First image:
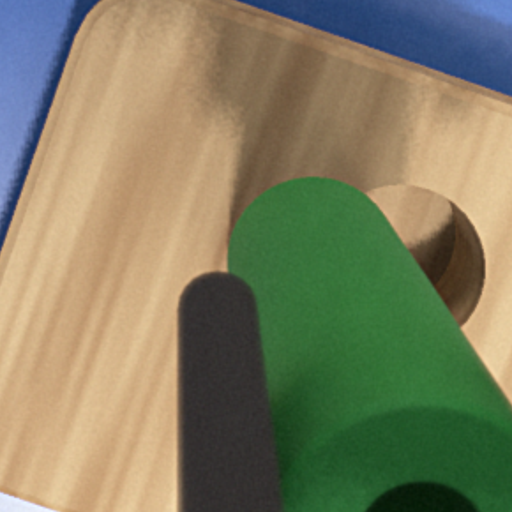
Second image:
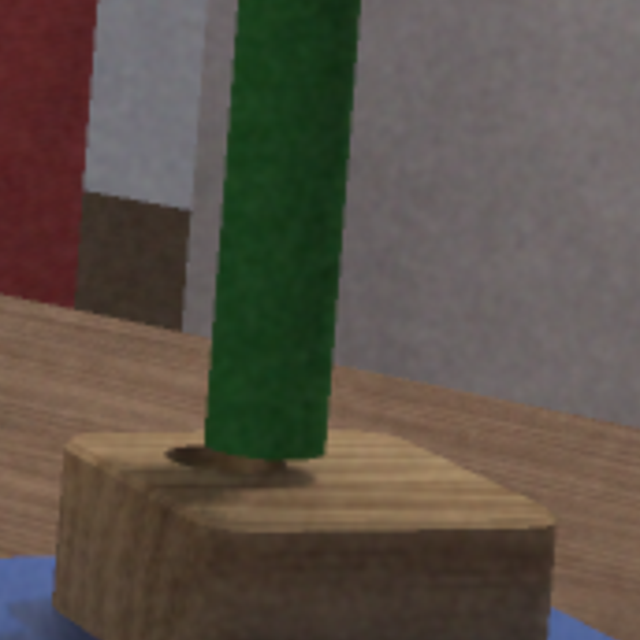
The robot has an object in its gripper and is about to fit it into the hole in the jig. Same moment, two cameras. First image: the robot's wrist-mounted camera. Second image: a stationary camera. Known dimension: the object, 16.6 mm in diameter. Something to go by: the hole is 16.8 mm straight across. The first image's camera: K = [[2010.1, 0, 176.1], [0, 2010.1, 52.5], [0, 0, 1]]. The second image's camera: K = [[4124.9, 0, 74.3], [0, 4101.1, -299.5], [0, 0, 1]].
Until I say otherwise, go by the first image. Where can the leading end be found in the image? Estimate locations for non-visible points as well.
x=312, y=261
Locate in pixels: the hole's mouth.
x=400, y=269
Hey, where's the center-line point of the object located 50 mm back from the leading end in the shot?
x=359, y=385
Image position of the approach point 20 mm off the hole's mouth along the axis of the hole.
x=425, y=310
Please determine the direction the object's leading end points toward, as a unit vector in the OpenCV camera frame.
[0.00, -0.07, 1.00]
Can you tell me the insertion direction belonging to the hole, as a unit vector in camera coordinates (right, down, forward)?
[0.00, -0.07, 1.00]
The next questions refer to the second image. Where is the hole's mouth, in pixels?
x=225, y=459
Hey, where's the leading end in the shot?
x=264, y=447
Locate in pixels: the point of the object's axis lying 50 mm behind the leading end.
x=293, y=83
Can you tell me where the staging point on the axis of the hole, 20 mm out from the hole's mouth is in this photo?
x=236, y=315
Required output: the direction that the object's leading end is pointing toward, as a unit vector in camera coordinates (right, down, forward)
[-0.08, 1.00, 0.02]
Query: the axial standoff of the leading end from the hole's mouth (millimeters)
3.6 mm
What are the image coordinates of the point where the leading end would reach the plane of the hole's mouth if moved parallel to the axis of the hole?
x=262, y=473
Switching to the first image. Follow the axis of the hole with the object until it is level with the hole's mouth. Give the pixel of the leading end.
x=310, y=255
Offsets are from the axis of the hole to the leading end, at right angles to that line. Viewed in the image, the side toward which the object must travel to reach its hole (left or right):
Right
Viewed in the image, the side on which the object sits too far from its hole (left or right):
Left
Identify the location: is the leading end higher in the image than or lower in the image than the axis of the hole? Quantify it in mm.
Higher, 1.4 mm
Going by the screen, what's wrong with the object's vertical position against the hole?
It's high
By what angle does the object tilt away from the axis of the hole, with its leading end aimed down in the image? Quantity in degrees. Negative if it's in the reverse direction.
0.0
